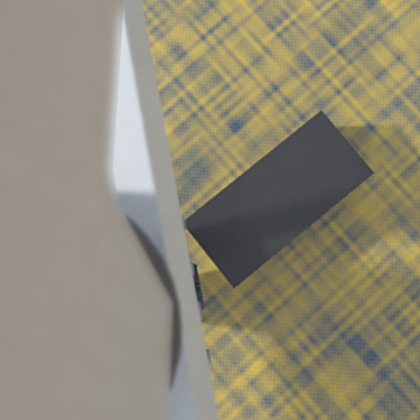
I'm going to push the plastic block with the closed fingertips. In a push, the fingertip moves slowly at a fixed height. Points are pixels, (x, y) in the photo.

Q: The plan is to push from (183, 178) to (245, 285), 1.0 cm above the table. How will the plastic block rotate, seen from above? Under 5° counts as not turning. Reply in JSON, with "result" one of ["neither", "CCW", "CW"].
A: {"result": "CCW"}
